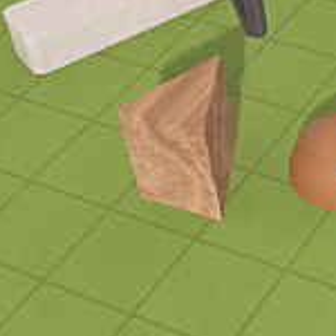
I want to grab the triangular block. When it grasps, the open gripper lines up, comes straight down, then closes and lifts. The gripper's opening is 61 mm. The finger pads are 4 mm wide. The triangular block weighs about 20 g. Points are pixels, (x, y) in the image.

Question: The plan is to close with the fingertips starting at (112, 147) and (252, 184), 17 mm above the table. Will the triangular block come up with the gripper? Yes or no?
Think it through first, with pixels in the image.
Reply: Way in: clear.
The fingers overlap it by 28 mm from their tips.
Width at the pads: 31 mm
Once gripped, the pads press on it about 25° from head-on.
Weight: about 20 g
Center of mass: (190, 142), 7 mm horizontally from the middle of where it's gripped
The pads can hold that.
Answer: Yes
